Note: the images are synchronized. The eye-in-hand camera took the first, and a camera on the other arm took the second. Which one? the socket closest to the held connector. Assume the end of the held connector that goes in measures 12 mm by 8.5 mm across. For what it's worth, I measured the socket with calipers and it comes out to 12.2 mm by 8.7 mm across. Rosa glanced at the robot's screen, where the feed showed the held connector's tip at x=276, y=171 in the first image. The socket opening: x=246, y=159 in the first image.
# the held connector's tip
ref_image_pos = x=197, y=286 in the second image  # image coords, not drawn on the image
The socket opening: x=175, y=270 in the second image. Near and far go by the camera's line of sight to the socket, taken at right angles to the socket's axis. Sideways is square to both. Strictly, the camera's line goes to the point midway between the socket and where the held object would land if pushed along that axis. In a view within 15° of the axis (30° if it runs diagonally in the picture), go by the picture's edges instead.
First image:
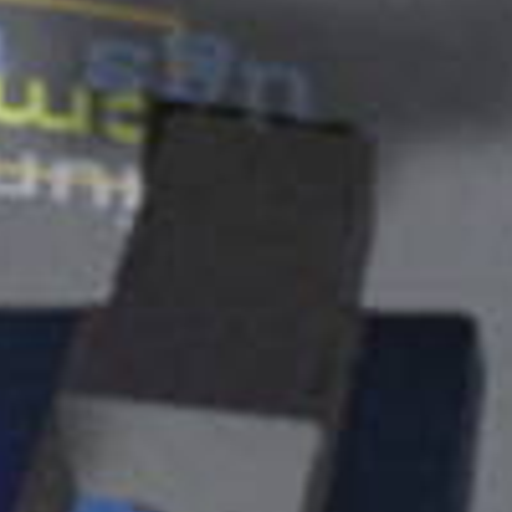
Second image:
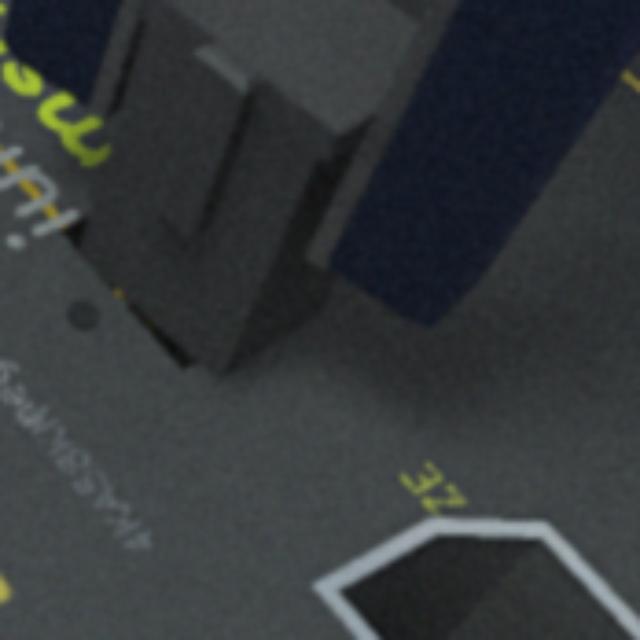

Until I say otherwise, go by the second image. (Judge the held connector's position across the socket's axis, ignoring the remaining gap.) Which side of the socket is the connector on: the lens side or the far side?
the lens side
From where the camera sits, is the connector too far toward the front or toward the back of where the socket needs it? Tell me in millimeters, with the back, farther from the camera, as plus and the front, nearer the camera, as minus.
-1.0 mm
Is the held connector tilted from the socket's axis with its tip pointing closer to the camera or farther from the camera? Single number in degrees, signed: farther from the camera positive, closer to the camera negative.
-0.6
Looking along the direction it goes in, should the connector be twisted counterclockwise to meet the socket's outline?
No.
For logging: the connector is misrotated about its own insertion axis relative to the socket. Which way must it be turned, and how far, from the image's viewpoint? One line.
clockwise 5.6 degrees
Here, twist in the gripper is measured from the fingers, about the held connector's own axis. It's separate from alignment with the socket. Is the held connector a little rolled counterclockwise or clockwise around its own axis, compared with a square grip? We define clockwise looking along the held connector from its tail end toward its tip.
clockwise
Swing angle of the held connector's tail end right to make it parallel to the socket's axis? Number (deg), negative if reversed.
3.5
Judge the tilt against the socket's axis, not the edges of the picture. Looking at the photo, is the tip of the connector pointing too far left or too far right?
It's pointing too far right.
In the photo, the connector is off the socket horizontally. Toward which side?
The right side
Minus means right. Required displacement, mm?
1.6 mm
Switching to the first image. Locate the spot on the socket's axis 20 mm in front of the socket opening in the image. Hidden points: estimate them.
x=188, y=423
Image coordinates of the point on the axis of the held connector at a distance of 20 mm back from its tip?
x=200, y=437
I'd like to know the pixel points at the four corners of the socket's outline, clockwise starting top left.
x=143, y=91, x=357, y=125, x=343, y=223, x=139, y=193
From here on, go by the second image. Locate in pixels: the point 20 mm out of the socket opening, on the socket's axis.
x=286, y=36
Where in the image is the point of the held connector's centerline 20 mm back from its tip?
x=292, y=40
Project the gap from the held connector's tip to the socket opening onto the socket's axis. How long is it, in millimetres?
0.6 mm
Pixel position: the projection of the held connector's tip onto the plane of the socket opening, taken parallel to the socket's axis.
x=194, y=291
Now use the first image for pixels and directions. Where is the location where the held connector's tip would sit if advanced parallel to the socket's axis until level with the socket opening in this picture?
x=278, y=164
